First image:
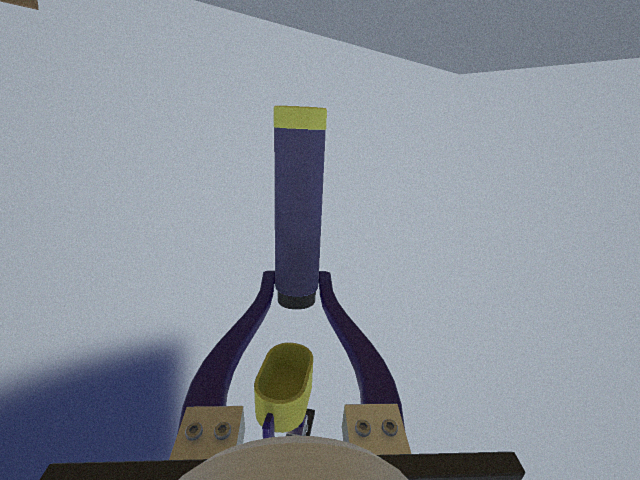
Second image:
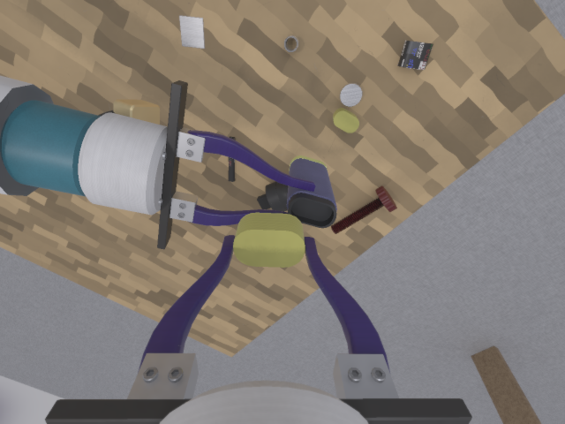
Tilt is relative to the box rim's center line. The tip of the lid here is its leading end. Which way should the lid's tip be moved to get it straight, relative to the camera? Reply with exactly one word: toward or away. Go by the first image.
away
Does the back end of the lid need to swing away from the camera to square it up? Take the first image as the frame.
No
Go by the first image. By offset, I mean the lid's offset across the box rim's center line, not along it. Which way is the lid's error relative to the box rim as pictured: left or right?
Left
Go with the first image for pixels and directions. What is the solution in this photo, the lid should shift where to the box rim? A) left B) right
B
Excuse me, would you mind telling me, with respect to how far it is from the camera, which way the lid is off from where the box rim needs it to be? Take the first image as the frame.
Too near the camera
